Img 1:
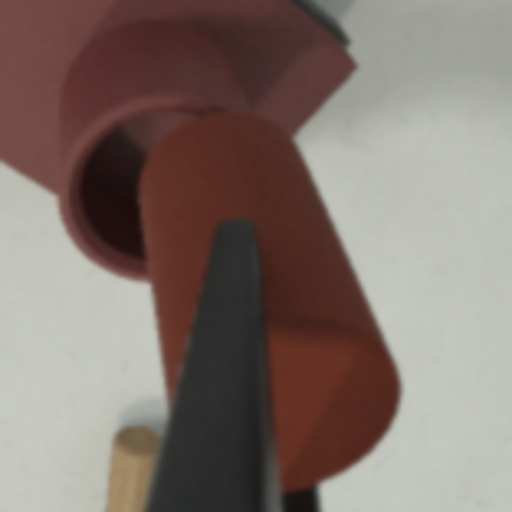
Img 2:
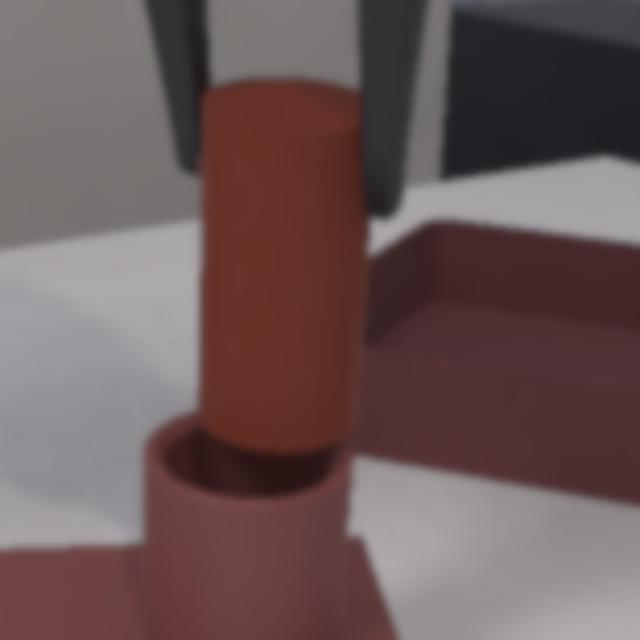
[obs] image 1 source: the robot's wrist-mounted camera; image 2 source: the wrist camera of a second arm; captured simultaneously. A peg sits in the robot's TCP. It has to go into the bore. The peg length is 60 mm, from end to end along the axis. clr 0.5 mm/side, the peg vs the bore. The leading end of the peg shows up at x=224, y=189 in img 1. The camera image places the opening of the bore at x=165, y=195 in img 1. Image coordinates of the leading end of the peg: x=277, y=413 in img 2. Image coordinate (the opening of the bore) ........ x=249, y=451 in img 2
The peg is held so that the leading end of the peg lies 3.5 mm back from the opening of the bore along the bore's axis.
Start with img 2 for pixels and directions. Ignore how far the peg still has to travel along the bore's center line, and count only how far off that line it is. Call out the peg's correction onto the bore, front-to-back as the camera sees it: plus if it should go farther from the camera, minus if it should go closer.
-10 mm
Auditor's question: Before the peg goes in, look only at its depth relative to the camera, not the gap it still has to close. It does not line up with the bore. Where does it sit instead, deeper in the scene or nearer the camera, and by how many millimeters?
Deeper in the scene, 10 mm
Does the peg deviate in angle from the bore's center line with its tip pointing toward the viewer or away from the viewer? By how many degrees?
0°
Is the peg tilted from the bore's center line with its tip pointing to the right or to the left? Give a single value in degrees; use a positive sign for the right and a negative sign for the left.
0
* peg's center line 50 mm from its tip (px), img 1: x=274, y=363
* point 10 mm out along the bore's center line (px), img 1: x=170, y=222
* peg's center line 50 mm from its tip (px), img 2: x=289, y=161
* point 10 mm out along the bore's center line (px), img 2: x=250, y=404
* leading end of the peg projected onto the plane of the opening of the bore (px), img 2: x=276, y=429
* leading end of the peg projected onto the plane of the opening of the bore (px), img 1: x=222, y=180
